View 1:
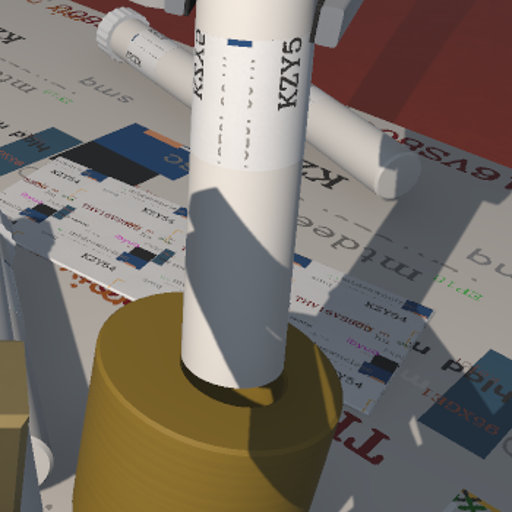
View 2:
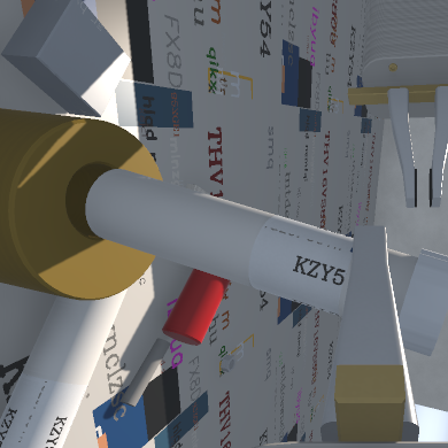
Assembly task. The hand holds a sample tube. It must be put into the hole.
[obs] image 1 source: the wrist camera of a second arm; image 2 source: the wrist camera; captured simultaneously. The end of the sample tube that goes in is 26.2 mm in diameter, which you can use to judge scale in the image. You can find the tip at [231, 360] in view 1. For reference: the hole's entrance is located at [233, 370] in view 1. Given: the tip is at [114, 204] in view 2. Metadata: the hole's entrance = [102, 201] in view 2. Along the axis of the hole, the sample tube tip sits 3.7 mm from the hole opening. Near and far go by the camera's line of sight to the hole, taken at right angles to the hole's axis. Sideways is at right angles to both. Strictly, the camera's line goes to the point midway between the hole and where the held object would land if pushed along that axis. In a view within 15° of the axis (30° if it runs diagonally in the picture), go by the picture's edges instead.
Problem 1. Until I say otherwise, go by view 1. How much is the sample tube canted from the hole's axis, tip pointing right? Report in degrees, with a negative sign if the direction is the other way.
+8
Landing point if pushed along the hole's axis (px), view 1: [229, 371]
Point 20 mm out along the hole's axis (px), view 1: [248, 310]

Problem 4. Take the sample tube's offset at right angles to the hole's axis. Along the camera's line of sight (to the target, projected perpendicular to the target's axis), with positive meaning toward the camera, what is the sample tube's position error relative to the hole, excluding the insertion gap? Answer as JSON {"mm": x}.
{"mm": 1.1}
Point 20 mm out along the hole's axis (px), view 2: [148, 209]
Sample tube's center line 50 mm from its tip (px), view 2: [237, 242]
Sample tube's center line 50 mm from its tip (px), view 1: [243, 192]
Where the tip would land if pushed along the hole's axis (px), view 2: [105, 202]

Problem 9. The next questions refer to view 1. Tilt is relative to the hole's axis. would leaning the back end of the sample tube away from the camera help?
no
